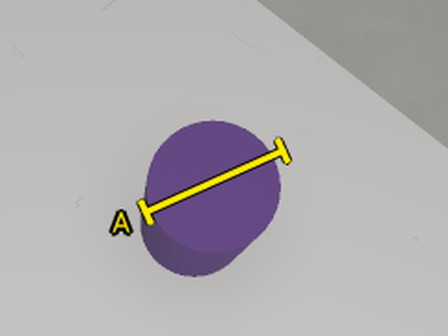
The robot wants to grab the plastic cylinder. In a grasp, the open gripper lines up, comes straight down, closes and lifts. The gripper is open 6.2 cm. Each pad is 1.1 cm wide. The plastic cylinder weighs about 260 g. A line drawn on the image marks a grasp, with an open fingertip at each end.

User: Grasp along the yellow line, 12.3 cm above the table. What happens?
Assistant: The fingers miss it, and close on air.
